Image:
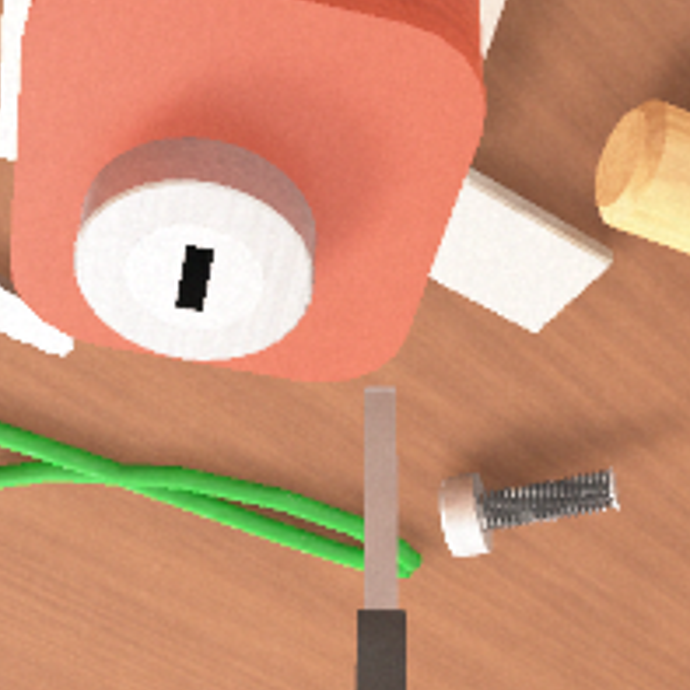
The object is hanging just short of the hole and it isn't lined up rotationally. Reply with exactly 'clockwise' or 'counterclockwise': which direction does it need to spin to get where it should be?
clockwise

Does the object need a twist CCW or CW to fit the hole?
It needs a 14° twist CW.

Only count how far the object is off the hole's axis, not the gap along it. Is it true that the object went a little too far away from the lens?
No

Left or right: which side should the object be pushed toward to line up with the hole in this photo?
left

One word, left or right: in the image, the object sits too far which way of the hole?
right

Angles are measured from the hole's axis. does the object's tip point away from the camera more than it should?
no

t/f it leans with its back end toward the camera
false
